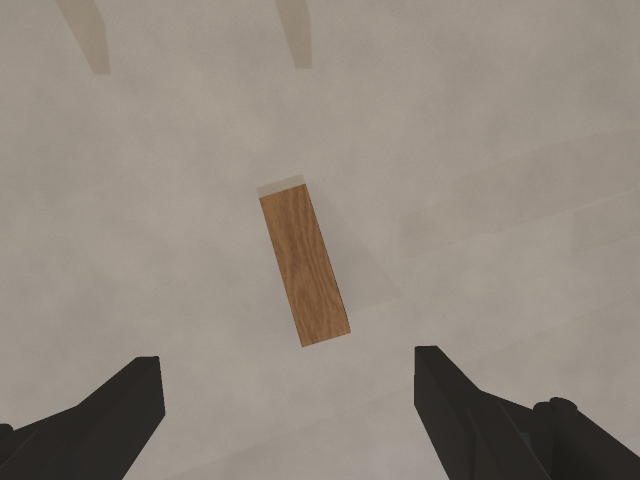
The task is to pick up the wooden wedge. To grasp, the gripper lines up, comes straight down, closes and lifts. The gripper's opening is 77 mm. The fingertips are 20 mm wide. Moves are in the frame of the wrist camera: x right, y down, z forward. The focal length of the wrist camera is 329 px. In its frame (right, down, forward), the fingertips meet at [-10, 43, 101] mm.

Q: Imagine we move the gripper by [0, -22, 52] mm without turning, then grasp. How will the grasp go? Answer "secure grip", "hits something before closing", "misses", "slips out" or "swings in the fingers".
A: slips out

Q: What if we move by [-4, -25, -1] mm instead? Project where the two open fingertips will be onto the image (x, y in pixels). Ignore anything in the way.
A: [147, 305] and [401, 296]

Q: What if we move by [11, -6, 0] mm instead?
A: [199, 365] and [451, 355]

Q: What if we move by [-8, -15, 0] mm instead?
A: [134, 335] and [386, 326]

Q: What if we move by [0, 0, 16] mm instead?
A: [184, 366] and [401, 358]

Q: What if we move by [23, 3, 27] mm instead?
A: [254, 363] and [452, 355]

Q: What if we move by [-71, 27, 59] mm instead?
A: [74, 388] and [233, 382]
